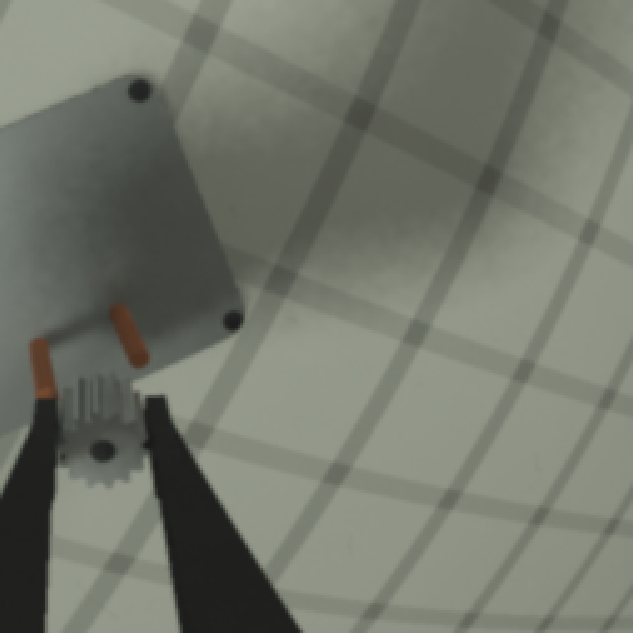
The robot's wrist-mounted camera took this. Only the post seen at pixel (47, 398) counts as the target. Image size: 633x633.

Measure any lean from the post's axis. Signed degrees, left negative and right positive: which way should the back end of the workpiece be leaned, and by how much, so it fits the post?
+6.4°

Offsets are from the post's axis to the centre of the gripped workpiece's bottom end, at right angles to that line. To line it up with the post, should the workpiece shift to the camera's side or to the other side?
the camera's side

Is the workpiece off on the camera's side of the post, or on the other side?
the other side

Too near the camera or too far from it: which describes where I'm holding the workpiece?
Too far from it.

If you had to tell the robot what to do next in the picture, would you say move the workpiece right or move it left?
I'd say move it left.

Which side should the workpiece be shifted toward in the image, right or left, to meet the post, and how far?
Left, 12.8 mm

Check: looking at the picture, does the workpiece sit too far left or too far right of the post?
Too far right
